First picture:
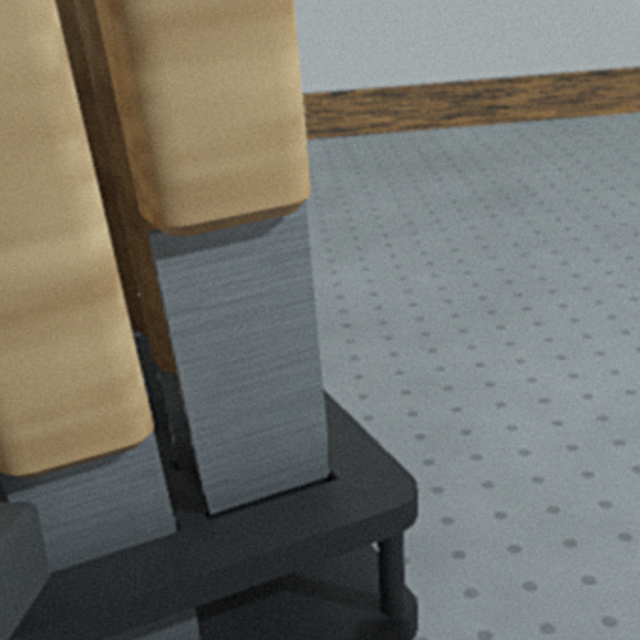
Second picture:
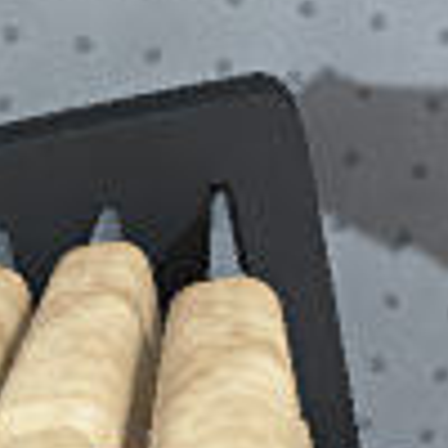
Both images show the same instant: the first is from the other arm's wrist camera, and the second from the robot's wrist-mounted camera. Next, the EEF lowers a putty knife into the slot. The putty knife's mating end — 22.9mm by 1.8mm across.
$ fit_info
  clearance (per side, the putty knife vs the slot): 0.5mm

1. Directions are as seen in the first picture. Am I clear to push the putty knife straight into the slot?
Yes. It's lined up and straight, so guide it straight in.
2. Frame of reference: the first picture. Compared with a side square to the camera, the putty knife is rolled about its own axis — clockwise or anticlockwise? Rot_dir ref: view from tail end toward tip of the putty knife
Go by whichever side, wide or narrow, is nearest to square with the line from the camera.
Anticlockwise
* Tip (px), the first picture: [269, 493]
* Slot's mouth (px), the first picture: [270, 494]
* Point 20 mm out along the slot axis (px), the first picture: [256, 392]
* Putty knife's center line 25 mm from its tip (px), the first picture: [250, 362]
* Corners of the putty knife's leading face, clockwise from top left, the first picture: [209, 511], [325, 473], [327, 475], [210, 514]
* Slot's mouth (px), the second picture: [233, 259]
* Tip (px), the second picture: [233, 260]
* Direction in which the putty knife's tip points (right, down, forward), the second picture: [0.00, -0.44, 0.90]
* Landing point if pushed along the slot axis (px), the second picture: [233, 260]
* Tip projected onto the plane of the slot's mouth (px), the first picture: [269, 494]
